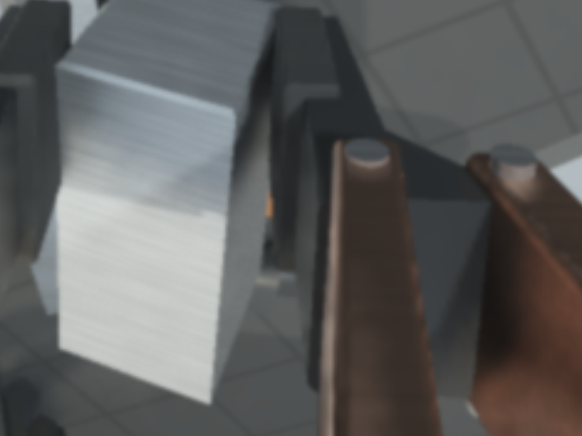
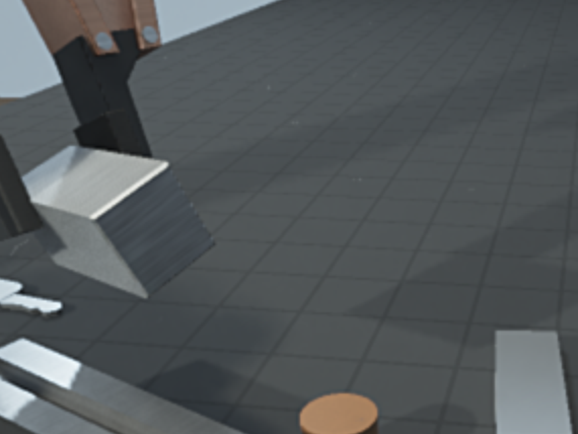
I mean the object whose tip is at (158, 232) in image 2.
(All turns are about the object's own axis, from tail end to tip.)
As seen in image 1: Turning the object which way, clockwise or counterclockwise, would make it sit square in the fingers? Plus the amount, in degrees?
18° counterclockwise
